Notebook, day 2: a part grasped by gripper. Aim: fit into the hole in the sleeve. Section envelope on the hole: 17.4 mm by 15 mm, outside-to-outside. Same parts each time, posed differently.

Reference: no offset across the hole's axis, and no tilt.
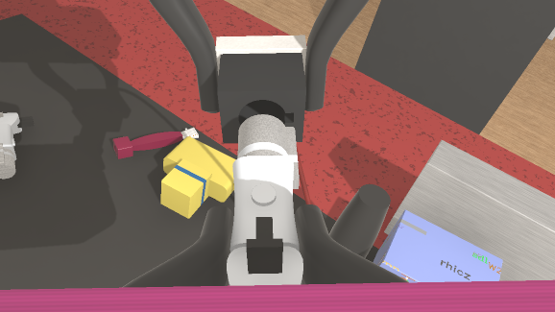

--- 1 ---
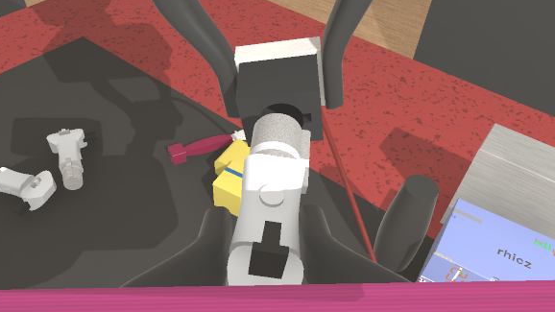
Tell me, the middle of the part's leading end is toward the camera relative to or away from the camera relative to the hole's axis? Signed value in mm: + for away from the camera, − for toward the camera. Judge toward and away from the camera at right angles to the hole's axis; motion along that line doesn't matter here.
-6.0

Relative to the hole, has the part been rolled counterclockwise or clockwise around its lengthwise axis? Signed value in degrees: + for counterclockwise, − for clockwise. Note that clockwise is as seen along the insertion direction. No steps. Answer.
-15.3

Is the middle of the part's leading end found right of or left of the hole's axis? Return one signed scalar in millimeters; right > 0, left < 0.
-1.0

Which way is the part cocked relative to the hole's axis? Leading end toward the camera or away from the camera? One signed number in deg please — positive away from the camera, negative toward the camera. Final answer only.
-0.7
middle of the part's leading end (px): (277, 130)
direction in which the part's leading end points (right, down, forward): [0.10, -0.77, 0.63]

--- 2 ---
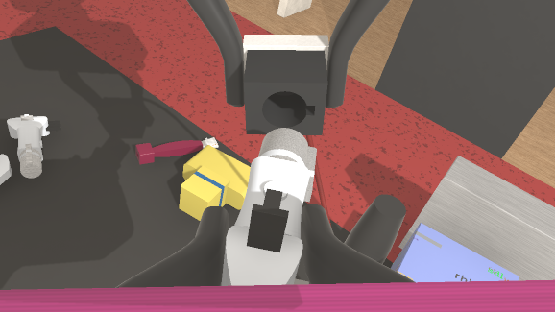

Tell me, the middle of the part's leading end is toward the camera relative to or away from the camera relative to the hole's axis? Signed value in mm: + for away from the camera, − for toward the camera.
3.4

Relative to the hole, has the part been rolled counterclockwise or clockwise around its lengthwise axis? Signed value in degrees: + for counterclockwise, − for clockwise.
-7.1

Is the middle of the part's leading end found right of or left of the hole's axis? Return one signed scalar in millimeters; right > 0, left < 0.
0.3

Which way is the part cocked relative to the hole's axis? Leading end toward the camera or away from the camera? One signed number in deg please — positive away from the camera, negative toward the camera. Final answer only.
7.5
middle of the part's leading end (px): (285, 146)
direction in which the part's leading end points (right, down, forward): [0.16, -0.63, 0.76]

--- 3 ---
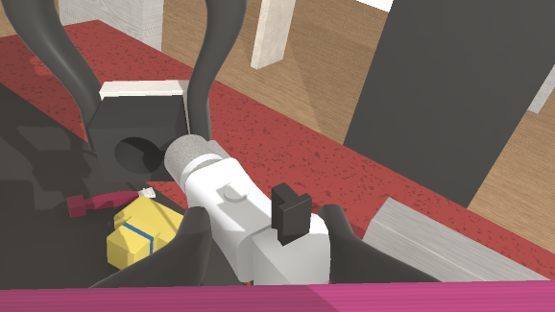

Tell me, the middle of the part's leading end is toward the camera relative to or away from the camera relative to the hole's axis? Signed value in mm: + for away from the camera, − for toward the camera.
-9.6

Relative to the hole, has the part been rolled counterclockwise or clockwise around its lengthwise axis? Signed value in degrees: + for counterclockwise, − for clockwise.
0.0

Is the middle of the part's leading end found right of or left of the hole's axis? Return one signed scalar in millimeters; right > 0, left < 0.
13.9
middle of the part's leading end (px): (186, 154)
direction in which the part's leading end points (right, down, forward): [-0.54, -0.55, 0.64]

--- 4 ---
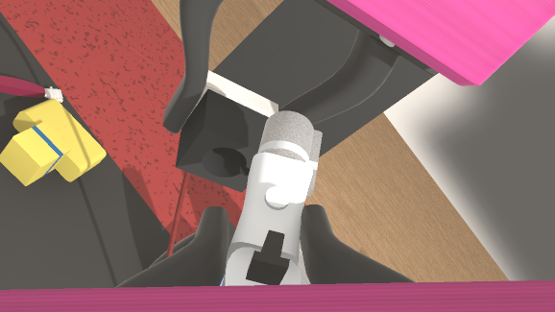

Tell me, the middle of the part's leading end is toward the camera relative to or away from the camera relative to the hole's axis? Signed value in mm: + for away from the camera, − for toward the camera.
-19.5

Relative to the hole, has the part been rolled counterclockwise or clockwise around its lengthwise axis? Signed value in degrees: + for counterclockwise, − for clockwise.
22.5

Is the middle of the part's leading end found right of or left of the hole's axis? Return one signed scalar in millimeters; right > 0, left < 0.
20.8

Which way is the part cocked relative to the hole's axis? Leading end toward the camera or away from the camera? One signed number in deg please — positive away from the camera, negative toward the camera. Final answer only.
-4.3
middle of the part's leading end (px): (289, 127)
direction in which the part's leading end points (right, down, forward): [0.19, -0.79, 0.58]

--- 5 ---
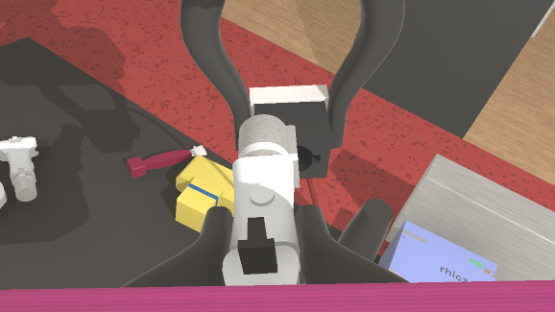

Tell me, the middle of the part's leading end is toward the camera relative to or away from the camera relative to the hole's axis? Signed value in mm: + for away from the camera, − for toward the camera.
-25.6

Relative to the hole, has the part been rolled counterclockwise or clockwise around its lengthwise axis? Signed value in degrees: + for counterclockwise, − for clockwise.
4.2

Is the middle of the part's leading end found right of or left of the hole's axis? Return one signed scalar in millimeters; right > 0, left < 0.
-8.9
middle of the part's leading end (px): (263, 131)
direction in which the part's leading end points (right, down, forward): [-0.01, -0.76, 0.65]

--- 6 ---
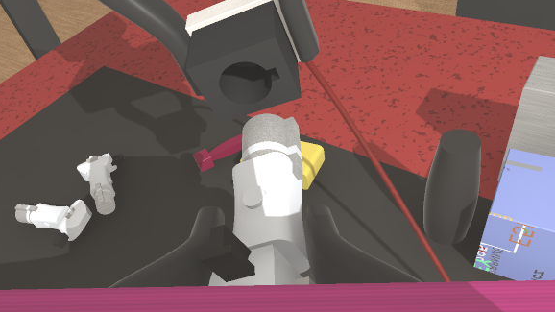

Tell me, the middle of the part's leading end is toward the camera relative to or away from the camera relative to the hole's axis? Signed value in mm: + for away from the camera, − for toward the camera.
14.9

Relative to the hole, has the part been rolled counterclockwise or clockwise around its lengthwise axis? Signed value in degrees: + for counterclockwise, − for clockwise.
4.3

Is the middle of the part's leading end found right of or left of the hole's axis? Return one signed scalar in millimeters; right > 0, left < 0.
6.1

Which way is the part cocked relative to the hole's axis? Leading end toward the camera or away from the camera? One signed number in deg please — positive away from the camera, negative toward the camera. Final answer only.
-0.4
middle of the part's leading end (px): (266, 130)
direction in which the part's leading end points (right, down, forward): [-0.02, -0.77, 0.64]

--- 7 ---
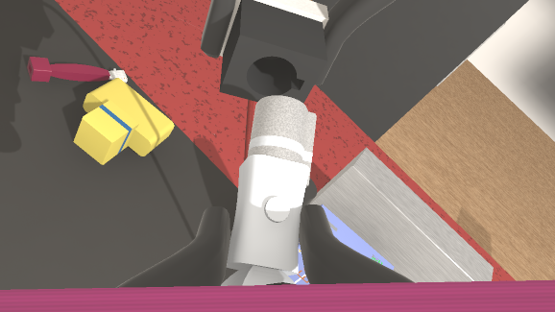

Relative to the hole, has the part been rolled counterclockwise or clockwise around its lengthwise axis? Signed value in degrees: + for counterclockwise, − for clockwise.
1.2

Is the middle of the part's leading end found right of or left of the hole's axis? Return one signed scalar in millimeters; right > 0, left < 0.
2.8

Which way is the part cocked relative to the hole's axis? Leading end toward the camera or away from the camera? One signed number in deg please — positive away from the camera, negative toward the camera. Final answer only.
-19.6
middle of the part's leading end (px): (282, 107)
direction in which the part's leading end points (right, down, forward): [0.14, -0.94, 0.30]
